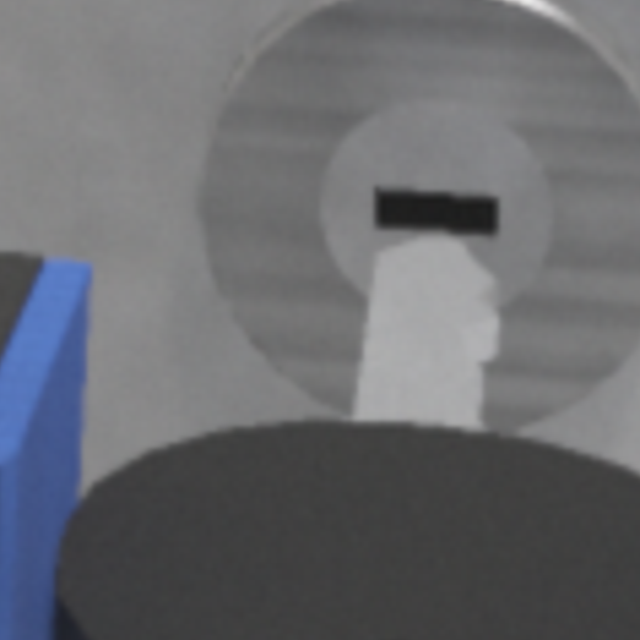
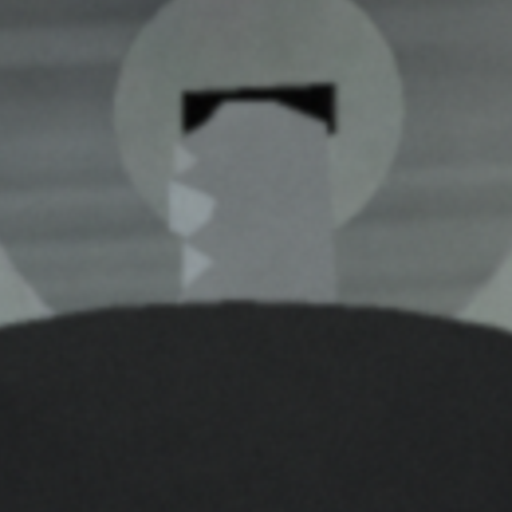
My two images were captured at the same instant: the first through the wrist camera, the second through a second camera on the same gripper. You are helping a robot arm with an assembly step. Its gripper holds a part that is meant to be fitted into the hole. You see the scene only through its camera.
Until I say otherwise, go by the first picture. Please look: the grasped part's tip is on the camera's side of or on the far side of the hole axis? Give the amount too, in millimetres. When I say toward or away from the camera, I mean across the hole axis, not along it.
0 mm

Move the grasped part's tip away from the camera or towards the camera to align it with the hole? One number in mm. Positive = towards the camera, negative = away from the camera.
0

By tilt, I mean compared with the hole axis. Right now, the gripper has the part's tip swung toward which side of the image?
Left

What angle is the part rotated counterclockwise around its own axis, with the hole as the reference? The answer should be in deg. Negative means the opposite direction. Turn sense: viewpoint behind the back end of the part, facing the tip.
-2

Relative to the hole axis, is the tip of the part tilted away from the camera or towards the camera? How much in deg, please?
Away, 3 degrees

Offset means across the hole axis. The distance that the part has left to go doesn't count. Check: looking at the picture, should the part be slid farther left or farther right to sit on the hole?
Farther left

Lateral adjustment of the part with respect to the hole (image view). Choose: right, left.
Left
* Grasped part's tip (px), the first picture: [440, 257]
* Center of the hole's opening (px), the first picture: [435, 211]
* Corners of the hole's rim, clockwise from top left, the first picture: [374, 186], [499, 195], [497, 237], [373, 227]
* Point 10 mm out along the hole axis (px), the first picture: [414, 286]
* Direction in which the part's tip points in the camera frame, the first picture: [0.07, -0.16, 0.98]
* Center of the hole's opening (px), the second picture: [259, 112]
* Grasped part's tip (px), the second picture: [248, 125]
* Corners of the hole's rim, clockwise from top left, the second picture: [180, 90], [335, 81], [337, 134], [182, 143]
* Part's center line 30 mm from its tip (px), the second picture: [248, 393]
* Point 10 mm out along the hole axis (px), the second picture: [277, 177]
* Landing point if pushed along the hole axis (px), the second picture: [240, 97]
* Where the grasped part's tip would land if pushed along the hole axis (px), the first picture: [449, 225]

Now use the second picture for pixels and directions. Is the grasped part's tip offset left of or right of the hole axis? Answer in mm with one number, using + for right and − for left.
-1

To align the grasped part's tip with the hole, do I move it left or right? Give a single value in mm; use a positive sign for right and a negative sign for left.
1
